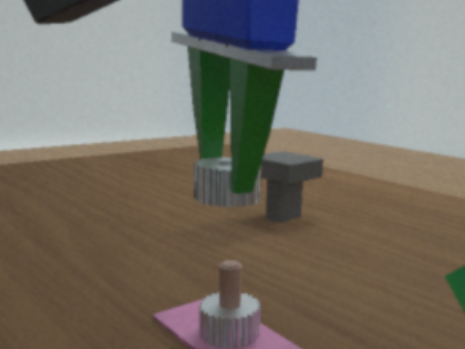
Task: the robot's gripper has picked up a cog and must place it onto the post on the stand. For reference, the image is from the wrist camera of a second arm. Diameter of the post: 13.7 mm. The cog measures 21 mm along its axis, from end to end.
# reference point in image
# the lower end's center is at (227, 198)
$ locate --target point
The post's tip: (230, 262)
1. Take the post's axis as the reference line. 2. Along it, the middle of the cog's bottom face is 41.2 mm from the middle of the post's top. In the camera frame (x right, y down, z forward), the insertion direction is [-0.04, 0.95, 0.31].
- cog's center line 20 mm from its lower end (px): (228, 164)
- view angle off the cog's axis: 75°
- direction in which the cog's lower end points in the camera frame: [-0.05, 0.95, 0.31]
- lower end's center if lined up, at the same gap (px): (231, 197)
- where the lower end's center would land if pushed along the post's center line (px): (226, 263)
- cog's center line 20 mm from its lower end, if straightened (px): (227, 164)
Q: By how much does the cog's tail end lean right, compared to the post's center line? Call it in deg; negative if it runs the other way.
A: 1
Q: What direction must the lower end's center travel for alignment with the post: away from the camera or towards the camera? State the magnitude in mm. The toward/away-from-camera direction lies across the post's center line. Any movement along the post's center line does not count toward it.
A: Unclear from this view: somewhere between 3.0 mm towards and 8.0 mm away. A closer look or another angle would help.
